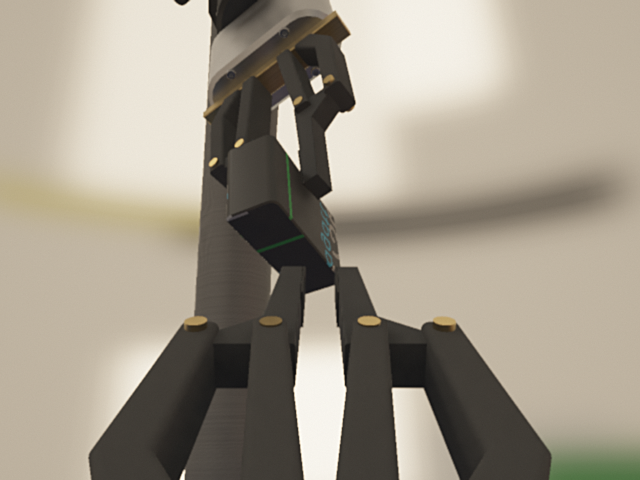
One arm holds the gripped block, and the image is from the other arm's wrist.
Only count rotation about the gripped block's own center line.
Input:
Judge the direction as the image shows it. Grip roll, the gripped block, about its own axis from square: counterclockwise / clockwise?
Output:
clockwise
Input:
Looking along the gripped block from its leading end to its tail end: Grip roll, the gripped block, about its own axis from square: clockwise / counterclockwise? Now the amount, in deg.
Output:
clockwise, 10°
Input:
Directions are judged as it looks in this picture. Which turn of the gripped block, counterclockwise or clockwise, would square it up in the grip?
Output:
counterclockwise
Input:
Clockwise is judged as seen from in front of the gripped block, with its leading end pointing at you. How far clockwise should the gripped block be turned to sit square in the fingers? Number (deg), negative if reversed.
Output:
-10
